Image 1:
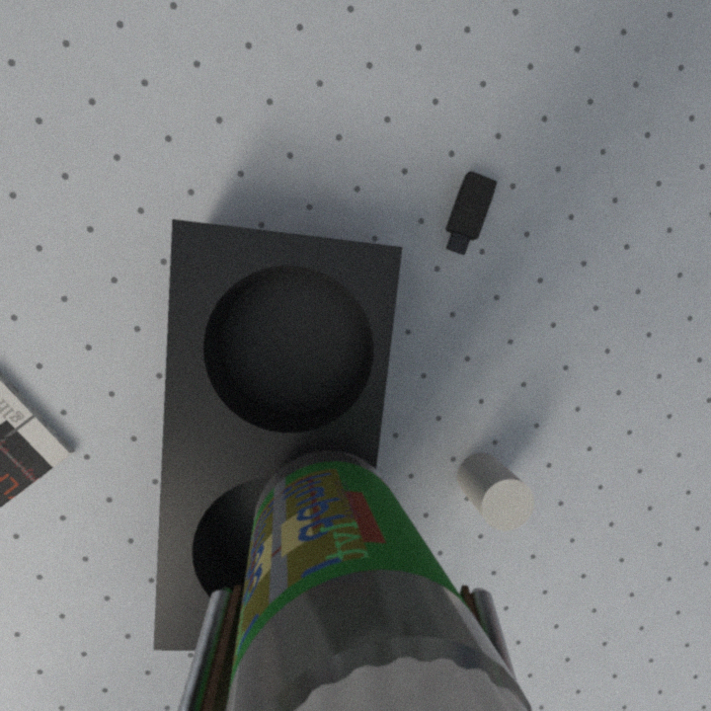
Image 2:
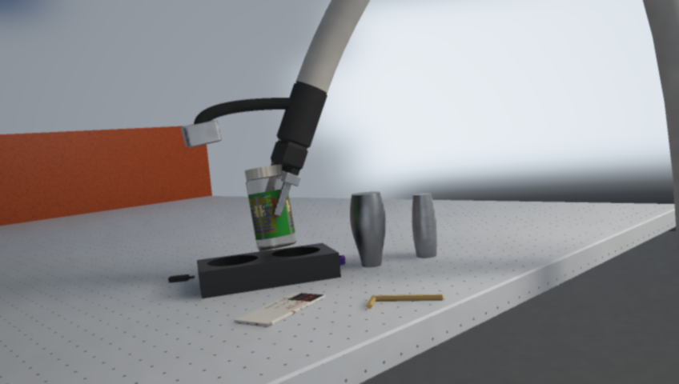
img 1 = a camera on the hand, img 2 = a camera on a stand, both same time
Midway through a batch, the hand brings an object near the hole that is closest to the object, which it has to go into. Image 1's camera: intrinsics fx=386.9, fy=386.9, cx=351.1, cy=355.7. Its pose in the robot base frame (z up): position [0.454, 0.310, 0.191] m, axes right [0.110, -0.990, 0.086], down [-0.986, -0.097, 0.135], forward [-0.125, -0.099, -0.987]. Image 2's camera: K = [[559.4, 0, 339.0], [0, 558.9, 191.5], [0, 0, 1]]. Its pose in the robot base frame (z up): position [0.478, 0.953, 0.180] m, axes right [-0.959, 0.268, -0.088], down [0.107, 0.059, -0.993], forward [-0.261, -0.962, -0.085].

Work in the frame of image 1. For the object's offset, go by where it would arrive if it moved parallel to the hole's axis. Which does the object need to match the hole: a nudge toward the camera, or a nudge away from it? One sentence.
It needs a nudge away from the camera.
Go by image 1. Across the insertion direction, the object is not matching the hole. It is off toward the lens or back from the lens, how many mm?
Toward the lens, 18.2 mm.
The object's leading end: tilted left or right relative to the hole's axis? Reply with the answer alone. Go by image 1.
Left
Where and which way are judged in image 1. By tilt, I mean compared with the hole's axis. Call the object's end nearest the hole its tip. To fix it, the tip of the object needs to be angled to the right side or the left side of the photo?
It needs to be angled to the right side.
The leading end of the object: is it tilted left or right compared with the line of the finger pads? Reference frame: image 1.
Left
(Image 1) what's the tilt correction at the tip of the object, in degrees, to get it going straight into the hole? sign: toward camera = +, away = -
+4°
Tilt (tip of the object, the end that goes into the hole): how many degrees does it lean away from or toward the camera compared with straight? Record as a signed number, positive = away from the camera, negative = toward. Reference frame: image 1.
4°
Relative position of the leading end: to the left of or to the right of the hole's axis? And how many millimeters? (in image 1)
Right, 17.0 mm
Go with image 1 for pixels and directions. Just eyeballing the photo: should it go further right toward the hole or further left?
It should go further left.
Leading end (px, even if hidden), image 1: [325, 516]
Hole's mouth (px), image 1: [273, 551]
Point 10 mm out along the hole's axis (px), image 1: [270, 570]
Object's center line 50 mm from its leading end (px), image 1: [350, 628]
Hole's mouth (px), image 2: [295, 251]
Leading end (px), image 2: [277, 246]
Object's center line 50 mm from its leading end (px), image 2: [270, 204]
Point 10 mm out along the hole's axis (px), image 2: [295, 243]
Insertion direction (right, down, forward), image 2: [0.09, 0.99, 0.09]
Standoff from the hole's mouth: 6.2 mm
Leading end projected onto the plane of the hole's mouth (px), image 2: [277, 251]
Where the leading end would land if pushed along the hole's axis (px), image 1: [324, 506]
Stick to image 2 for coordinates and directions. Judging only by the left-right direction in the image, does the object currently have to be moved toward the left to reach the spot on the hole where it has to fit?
No
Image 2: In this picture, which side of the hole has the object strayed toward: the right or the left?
It has strayed toward the left.
